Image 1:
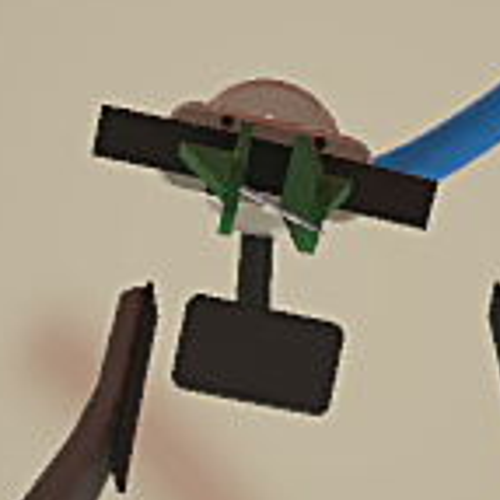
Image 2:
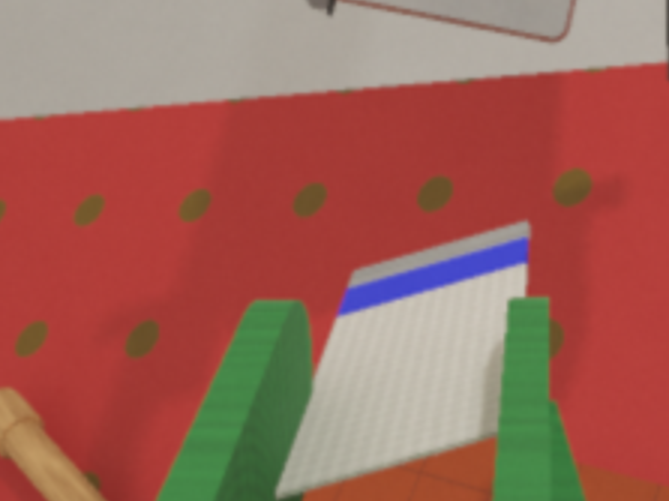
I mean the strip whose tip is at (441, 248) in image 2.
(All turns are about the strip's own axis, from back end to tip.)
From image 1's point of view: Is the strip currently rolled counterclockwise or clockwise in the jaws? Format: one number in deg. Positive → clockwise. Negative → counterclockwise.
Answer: 16
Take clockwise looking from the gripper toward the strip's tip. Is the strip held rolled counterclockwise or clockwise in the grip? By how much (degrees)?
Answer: 16° counterclockwise
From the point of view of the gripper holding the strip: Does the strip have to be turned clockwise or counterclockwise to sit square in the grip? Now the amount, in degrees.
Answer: 16° clockwise
